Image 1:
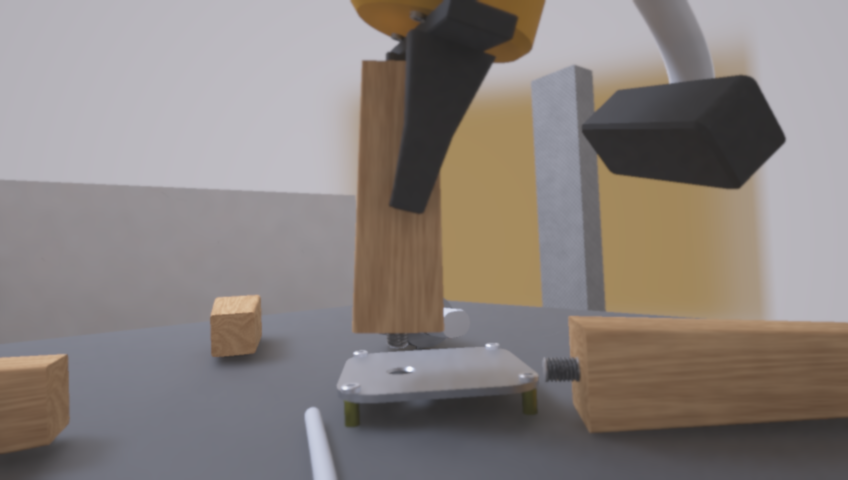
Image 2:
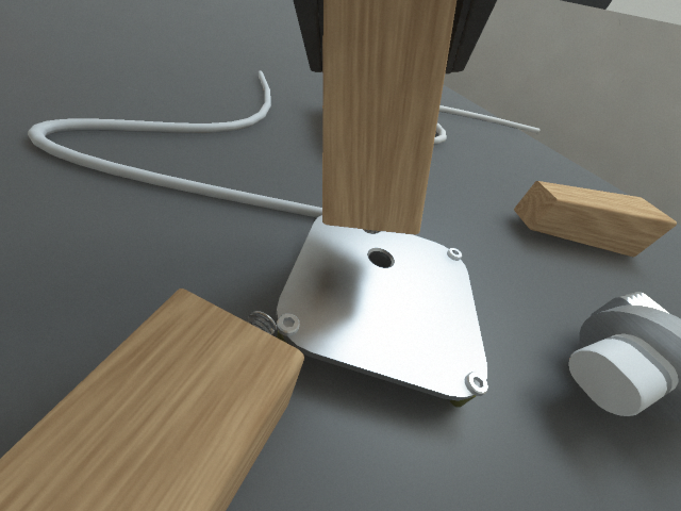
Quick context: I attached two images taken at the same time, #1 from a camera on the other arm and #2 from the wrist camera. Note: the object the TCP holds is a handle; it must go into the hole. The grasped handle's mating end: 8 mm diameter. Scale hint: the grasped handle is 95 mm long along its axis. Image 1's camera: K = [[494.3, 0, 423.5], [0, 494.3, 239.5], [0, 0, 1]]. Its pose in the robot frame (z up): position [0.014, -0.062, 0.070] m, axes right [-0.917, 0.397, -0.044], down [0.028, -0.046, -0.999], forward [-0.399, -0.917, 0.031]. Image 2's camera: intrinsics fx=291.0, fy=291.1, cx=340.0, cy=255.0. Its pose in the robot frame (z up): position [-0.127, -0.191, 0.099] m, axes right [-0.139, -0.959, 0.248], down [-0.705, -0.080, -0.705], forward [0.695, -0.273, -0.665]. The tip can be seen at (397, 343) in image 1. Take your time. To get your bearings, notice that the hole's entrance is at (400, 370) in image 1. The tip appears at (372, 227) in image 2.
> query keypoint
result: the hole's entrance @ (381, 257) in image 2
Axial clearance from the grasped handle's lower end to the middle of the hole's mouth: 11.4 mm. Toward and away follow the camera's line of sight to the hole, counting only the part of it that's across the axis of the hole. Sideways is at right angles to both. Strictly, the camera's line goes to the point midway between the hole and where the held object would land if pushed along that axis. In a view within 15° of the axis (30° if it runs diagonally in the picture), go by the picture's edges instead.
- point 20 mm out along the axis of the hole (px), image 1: (398, 317)
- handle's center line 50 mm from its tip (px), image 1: (398, 206)
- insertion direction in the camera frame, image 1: [0.04, 1.00, -0.03]
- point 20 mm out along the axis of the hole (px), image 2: (400, 217)
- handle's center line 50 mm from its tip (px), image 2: (385, 69)
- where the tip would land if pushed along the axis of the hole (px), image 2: (363, 250)
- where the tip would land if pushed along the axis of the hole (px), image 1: (398, 375)

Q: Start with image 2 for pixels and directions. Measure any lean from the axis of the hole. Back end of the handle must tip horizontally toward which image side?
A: Right

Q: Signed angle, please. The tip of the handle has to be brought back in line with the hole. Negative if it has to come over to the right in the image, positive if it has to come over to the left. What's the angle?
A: 14°

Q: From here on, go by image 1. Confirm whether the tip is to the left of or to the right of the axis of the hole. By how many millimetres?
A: left, 0.9 mm
